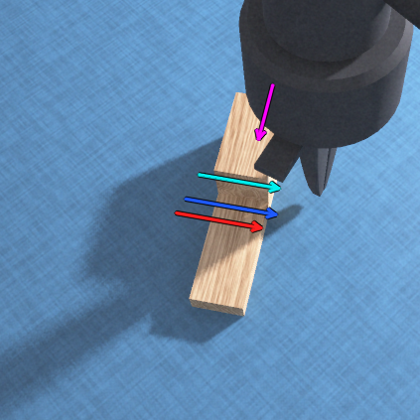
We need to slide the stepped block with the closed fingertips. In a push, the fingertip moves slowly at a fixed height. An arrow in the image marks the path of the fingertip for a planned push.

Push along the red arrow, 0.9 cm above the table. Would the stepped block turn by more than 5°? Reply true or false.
true
